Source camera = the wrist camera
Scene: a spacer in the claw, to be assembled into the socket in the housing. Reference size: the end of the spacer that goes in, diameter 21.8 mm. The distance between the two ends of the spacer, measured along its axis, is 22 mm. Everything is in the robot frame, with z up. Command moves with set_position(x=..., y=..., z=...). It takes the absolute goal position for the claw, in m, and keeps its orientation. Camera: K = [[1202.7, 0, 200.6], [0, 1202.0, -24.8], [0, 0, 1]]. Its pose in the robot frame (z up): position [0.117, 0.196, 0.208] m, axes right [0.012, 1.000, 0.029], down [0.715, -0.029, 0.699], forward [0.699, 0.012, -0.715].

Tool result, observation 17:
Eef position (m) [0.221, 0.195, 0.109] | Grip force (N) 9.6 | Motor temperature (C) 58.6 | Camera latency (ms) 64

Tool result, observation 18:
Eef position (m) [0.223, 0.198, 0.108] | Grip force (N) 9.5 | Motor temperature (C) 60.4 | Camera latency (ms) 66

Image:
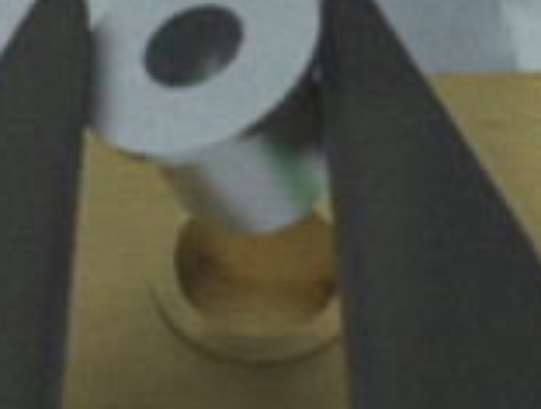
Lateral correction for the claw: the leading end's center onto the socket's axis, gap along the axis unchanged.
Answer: set_position(x=0.223, y=0.199, z=0.107)
